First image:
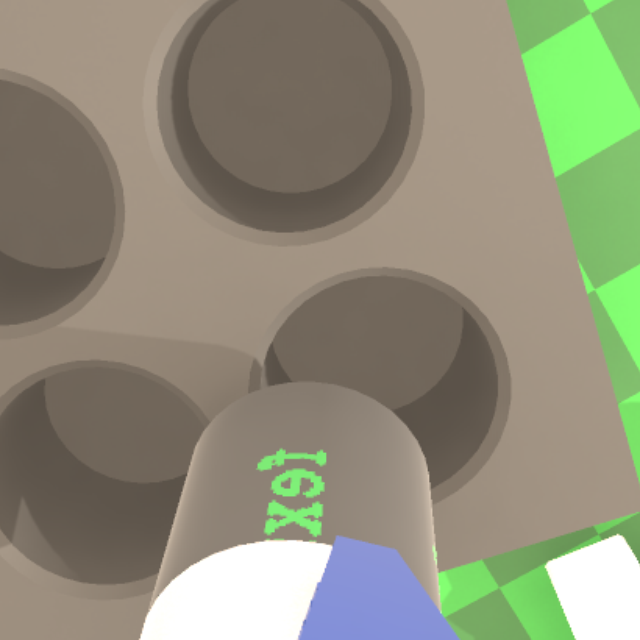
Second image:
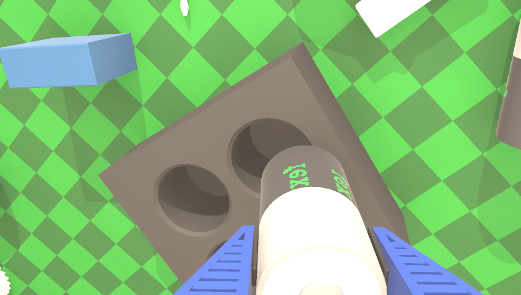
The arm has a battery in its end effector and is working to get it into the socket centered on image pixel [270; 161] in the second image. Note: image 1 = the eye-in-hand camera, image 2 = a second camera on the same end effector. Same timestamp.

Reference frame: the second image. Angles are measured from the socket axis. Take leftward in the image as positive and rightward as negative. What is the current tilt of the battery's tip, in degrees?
10°
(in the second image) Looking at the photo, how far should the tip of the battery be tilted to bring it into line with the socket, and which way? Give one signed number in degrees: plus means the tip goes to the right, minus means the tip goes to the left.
10°
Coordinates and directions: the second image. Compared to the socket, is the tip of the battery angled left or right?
Left.
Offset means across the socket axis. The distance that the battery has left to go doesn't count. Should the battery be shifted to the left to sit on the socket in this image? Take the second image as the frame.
Yes
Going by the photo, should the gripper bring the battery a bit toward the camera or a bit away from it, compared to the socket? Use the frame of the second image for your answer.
A bit toward the camera, 2.8 mm.
